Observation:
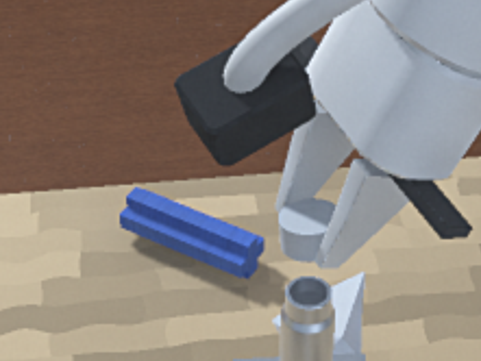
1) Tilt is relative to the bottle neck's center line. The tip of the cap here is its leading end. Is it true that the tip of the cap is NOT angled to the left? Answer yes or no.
yes

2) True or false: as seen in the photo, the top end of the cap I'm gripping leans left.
True

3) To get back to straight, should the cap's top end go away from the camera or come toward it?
Toward

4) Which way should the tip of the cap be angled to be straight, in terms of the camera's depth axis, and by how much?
Away from the camera, 7.9°
